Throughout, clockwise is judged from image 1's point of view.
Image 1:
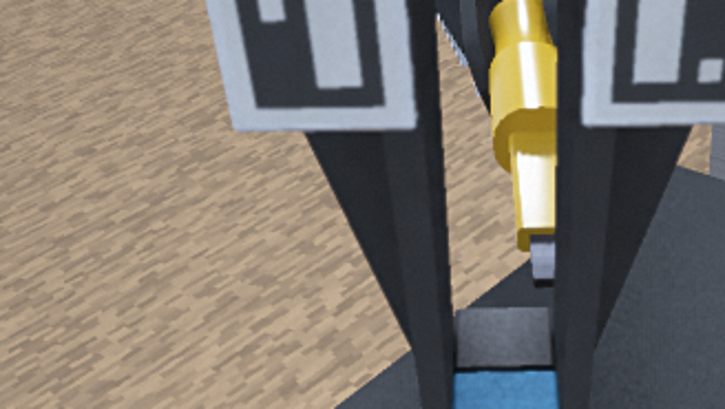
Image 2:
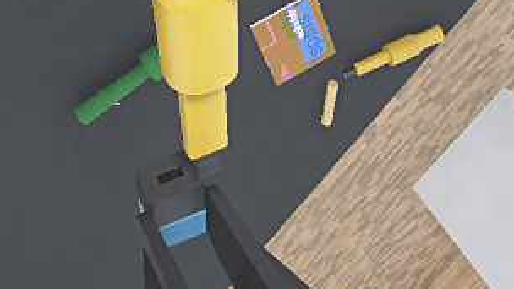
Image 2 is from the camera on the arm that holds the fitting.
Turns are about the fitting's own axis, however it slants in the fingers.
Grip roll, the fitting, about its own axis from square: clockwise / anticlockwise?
Clockwise
